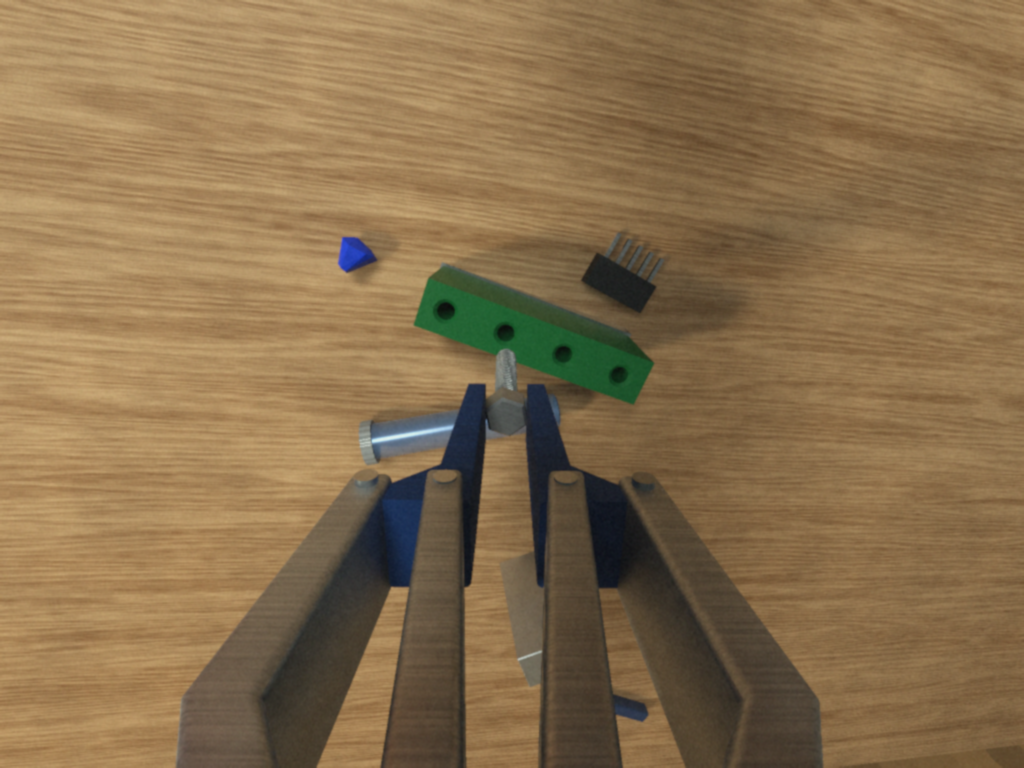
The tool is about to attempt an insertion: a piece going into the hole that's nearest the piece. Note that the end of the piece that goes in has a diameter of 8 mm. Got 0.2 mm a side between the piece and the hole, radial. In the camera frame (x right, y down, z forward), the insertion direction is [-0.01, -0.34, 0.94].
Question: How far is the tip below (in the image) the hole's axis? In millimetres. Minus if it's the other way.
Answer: +1
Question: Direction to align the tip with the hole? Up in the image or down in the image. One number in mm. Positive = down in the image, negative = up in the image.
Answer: -1
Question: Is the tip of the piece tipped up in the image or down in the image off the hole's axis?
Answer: up
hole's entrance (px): (505, 333)
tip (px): (506, 357)
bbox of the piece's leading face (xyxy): [496, 349, 515, 366]
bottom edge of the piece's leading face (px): (506, 366)
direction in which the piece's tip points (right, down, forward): [-0.01, -0.45, 0.89]
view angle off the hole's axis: 13.7°
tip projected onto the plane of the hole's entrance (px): (506, 335)
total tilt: 7.2°
